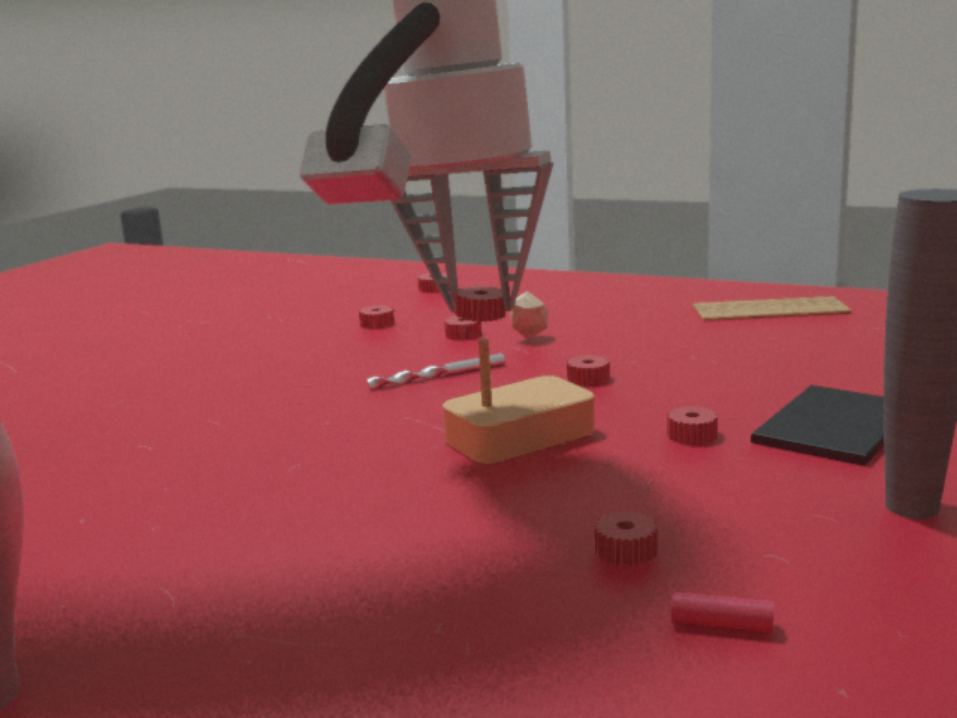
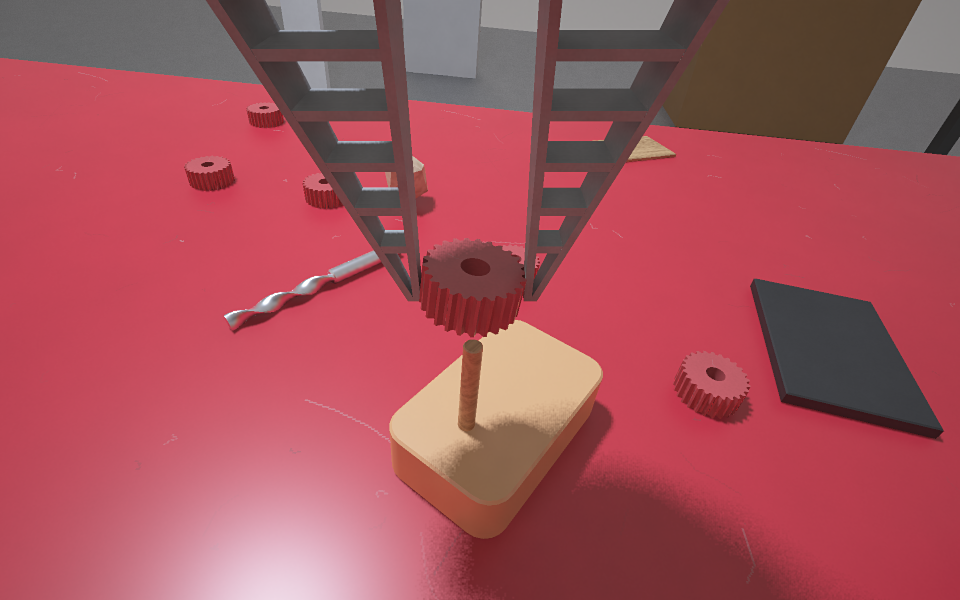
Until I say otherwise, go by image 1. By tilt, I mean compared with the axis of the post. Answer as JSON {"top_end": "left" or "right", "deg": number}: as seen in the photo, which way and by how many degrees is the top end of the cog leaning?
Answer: {"top_end": "right", "deg": 4}
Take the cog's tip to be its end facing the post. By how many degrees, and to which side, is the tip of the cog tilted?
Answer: 4° to the left
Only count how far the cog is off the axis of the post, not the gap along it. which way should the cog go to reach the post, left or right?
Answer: right
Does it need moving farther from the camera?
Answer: No.
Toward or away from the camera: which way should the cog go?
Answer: Toward the camera
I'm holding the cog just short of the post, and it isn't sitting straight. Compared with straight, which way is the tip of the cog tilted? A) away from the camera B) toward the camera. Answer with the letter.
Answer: A
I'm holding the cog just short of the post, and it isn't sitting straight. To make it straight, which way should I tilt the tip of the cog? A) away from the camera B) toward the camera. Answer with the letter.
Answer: B
